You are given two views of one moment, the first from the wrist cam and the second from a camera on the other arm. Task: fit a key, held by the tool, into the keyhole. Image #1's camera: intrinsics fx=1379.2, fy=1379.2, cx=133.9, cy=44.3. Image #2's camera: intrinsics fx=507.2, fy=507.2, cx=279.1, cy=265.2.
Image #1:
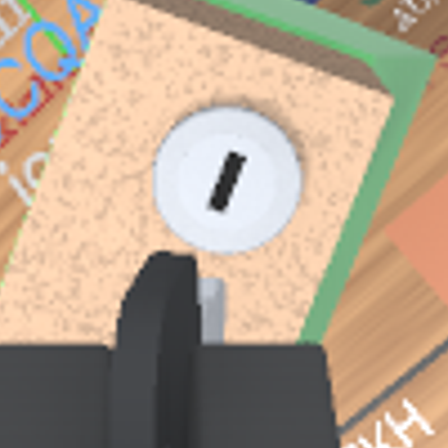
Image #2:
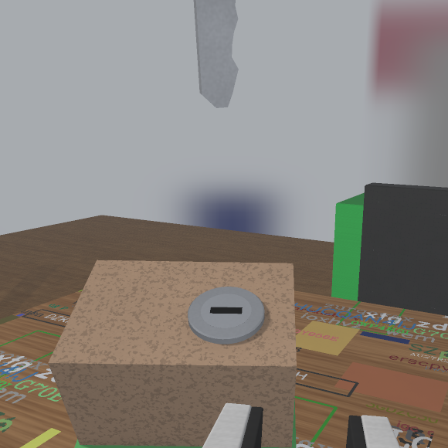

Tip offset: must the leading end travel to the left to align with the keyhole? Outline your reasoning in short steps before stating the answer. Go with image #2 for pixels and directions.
Leading end at (220, 106), keyhole at (226, 310)
Gap along the axis ≈ 59.3 mm
Pushed straight in, it lands at (231, 304)
Its miss has a component of 5.4 px to the right
Scale that way ≈ 3.44 px/mm
Offset = 5.4 / 3.44 = 1.6 mm
=> Yes
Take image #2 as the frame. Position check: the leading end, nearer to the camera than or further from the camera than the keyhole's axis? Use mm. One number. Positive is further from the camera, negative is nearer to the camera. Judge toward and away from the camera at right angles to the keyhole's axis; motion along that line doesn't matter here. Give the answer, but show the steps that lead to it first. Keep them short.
Image #2: leading end at (220, 106), keyhole at (226, 310)
Image #1: leading end at (216, 295), keyhole at (226, 182)
Let g be the gap along the axis, d the offset away from image #2's camera, and s the offset to the right in image #2
s ≈ 1.6 mm
In image #2 it looks 45.2 mm out along the axis: 0.73 g + 0.68 d = 45.2
In image #1 it looks -1.8 mm across the axis (right is positive): -0.95 d + 0.3 s = -1.8
Solving: g = 59.7 mm, d = 2.4 mm
=> +2.4
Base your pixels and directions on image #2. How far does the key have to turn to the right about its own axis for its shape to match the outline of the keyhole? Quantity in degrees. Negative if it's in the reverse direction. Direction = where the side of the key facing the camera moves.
-21
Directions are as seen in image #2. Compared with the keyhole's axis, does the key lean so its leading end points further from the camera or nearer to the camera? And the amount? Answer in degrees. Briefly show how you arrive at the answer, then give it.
If it were straight, the key would be seen about 70° from end-on
It's seen about 77° from end-on
Its back end leans 77 - 70 = 7° further from the camera, so its leading end points nearer to the camera
=> Nearer, 7°
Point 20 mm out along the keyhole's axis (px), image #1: (228, 217)
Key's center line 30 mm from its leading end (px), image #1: (174, 394)
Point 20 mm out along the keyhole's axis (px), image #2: (222, 255)
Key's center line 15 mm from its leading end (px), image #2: (217, 32)
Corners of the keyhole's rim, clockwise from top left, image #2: (210, 306), (242, 307), (241, 313), (209, 313)
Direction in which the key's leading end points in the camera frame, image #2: [-0.01, 0.86, 0.51]
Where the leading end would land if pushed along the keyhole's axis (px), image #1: (213, 168)
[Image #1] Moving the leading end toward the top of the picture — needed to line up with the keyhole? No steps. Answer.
No
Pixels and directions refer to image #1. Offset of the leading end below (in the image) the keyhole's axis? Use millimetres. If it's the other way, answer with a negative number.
-2.1
